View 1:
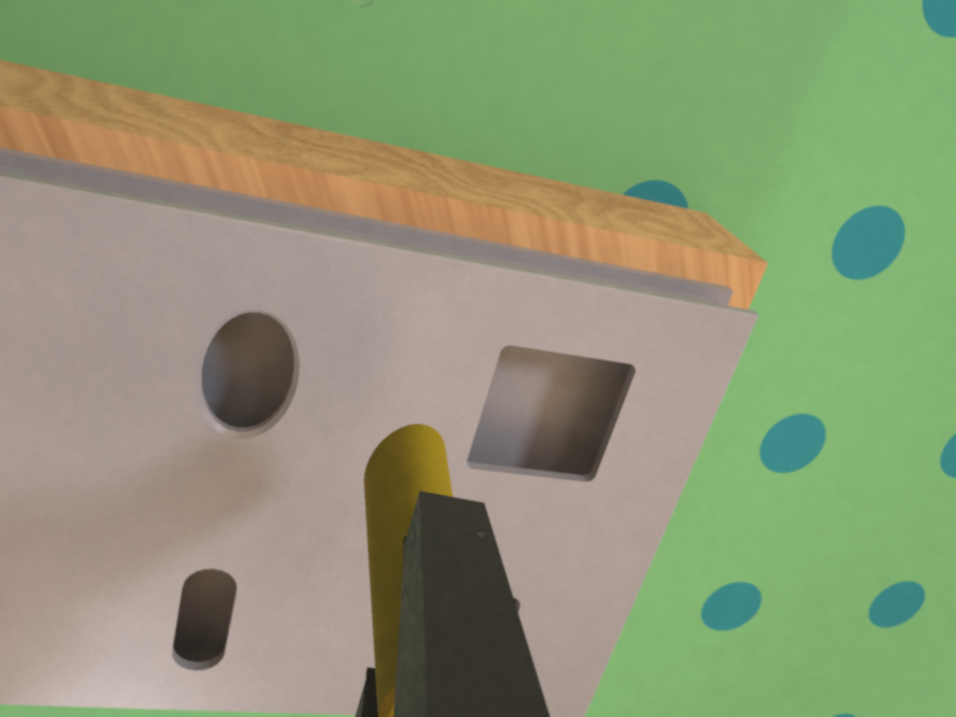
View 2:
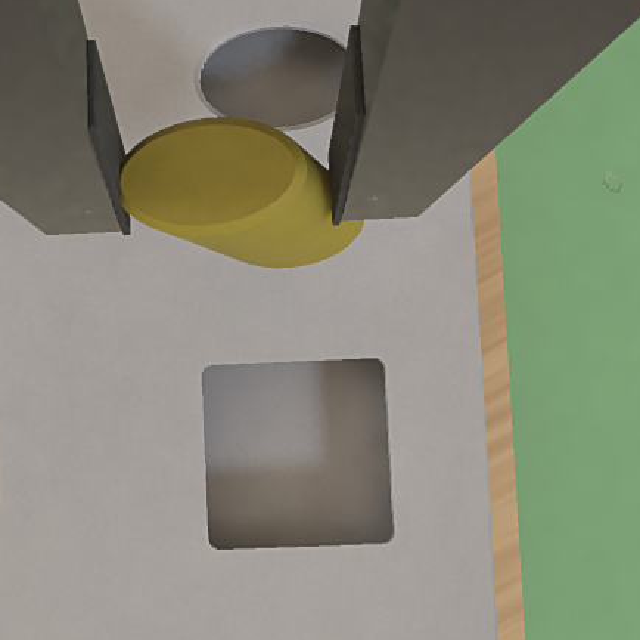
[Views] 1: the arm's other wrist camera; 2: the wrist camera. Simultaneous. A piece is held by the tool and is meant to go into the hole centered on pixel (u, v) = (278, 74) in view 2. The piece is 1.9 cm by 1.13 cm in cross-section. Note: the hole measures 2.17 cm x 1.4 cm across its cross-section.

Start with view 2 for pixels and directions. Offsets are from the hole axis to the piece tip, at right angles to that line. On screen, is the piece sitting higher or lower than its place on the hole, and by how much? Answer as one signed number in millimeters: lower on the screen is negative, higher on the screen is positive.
-22.9 mm
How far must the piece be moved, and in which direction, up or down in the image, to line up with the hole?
22.9 mm up
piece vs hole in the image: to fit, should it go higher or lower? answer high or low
high
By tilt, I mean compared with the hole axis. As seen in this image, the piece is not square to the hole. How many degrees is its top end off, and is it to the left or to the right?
14 degrees, to the left
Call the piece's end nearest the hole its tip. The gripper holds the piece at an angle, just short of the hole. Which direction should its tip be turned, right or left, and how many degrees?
Left, 14 degrees
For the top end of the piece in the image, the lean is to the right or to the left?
left
